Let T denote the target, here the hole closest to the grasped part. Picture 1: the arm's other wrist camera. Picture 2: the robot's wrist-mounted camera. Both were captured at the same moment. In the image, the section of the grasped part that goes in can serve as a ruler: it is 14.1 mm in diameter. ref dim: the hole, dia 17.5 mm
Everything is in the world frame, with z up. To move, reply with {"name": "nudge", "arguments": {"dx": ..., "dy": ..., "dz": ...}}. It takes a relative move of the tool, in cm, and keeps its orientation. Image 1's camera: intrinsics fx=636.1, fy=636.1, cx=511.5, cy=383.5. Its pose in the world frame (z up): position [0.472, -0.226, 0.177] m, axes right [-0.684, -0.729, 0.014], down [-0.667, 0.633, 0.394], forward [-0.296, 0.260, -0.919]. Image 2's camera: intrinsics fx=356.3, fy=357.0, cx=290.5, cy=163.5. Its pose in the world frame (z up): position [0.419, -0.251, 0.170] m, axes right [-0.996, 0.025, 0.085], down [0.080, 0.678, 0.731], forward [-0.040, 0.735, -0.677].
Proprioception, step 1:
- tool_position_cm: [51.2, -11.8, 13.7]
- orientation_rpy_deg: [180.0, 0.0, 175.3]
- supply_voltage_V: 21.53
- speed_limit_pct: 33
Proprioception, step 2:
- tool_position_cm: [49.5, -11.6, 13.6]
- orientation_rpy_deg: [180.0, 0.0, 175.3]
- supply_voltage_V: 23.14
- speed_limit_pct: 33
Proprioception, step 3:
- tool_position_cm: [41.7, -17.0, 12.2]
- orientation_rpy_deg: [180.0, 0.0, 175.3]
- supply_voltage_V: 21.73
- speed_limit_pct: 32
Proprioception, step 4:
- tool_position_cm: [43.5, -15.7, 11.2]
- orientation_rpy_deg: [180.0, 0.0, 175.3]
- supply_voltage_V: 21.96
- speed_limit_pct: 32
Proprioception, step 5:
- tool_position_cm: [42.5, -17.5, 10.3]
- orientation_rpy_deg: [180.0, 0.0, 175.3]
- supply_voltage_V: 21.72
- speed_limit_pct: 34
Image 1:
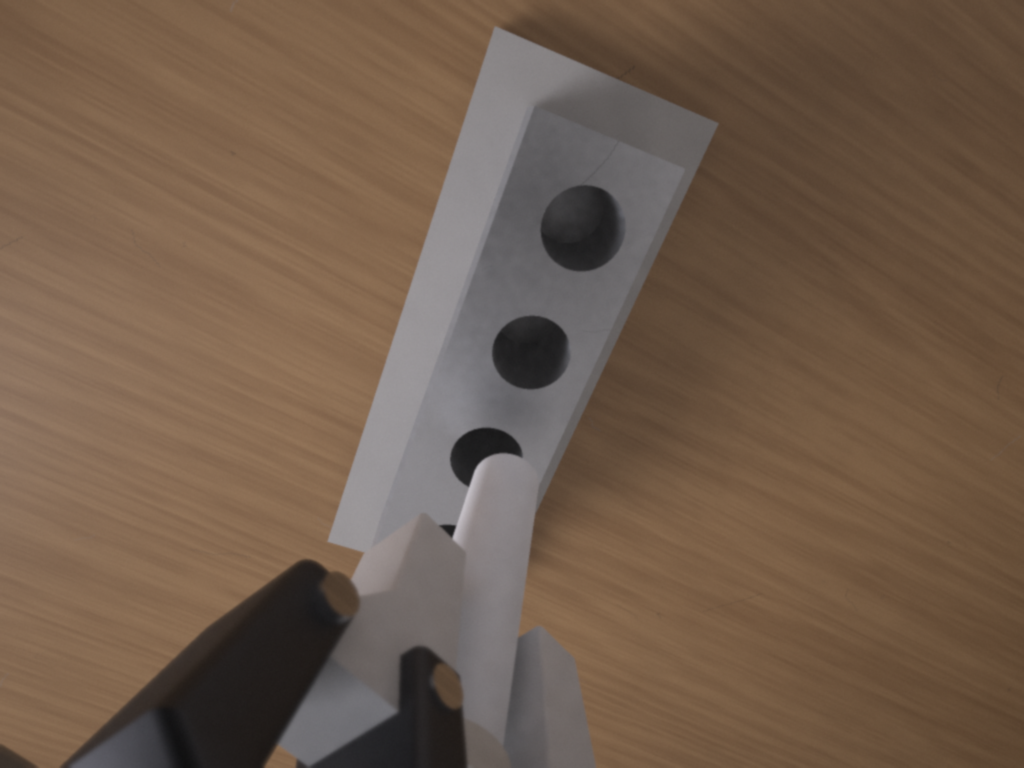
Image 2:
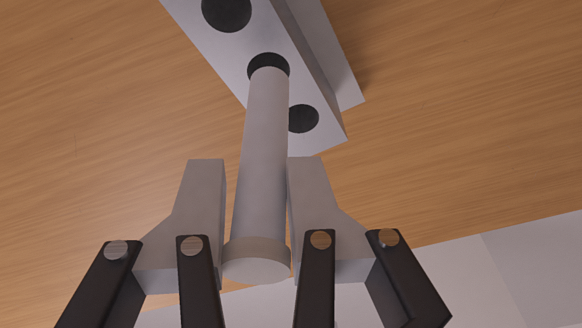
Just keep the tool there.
{"name": "nudge", "arguments": {"dx": 0.0, "dy": 0.0, "dz": 0.0}}
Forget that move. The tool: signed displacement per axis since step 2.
[-7.0, -5.9, -3.3]
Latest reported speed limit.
34%
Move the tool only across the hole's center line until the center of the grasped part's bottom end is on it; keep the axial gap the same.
{"name": "nudge", "arguments": {"dx": 0.0, "dy": 0.6, "dz": 0.0}}
